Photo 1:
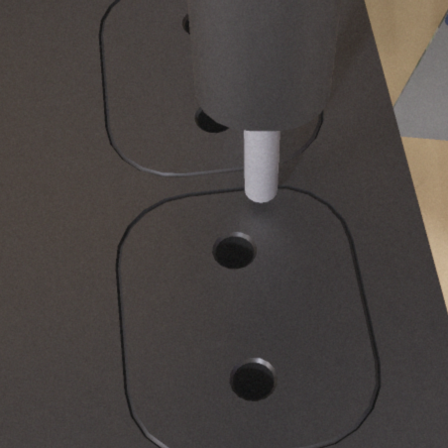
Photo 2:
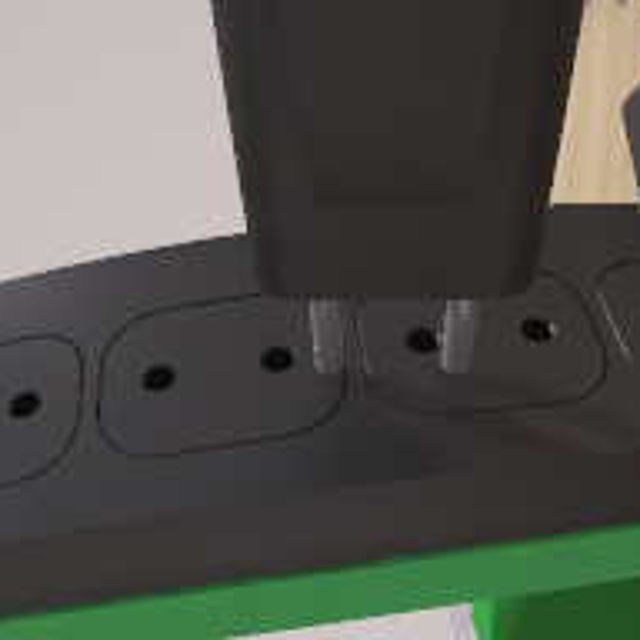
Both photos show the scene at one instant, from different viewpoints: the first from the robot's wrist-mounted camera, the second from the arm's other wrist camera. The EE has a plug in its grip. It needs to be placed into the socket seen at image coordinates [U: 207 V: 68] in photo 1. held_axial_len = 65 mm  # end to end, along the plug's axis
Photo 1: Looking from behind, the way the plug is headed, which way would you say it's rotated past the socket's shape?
Clockwise.

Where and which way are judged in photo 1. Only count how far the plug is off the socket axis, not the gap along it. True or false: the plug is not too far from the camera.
True

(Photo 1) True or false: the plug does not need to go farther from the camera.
False

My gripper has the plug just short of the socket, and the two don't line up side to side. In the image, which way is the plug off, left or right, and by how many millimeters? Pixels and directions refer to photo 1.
Right, 7.4 mm

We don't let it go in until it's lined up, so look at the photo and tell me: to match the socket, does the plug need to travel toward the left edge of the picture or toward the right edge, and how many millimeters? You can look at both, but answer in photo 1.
Toward the left edge, 7.4 mm
